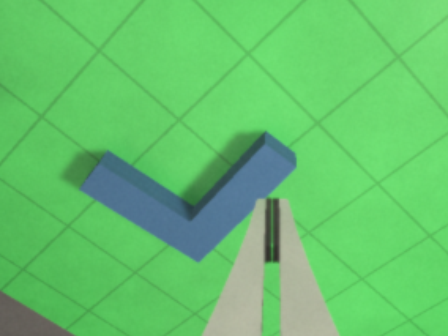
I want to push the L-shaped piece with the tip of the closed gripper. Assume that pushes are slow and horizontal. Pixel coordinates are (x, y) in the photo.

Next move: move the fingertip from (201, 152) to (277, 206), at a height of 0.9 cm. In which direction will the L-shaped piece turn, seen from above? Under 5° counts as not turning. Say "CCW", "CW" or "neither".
CW
